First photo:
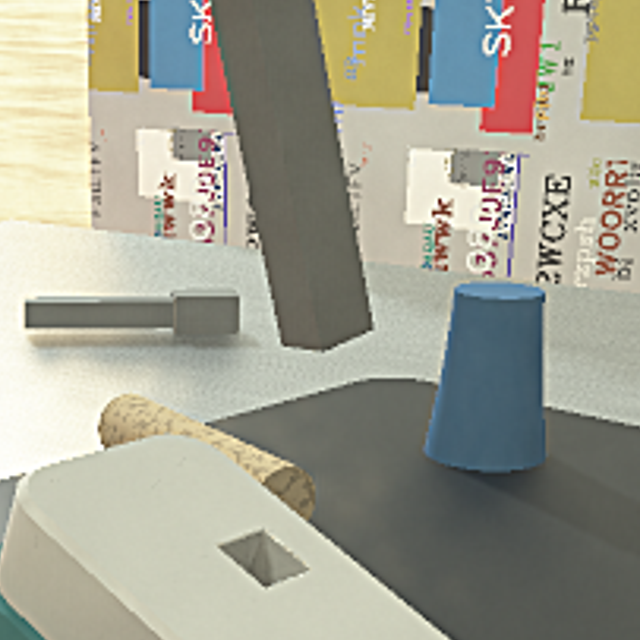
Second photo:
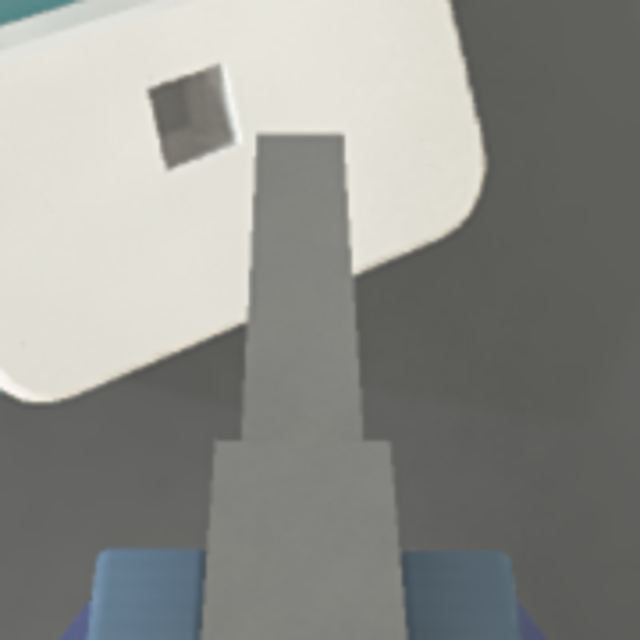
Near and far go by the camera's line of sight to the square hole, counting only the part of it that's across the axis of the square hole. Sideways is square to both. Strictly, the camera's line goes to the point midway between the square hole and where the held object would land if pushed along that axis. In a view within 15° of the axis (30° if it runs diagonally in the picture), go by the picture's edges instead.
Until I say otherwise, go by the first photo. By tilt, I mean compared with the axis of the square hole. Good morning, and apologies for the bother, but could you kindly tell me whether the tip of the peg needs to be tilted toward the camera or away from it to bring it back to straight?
Away
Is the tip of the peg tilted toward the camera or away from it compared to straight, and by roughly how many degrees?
Toward the camera, 7°
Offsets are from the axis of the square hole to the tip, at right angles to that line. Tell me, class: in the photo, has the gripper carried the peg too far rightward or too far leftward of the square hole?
It has carried it too far leftward.
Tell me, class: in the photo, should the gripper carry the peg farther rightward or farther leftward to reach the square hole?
It should carry it farther rightward.
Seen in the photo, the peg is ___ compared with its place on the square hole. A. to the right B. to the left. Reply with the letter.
B
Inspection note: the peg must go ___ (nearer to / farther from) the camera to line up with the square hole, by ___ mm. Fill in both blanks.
Nearer to, 2 mm
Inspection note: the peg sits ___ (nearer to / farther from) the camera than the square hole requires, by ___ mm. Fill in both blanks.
Farther from, 2 mm
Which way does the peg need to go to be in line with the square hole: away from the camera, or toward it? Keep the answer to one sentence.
It needs to go toward the camera.
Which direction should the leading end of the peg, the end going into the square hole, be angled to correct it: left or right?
left
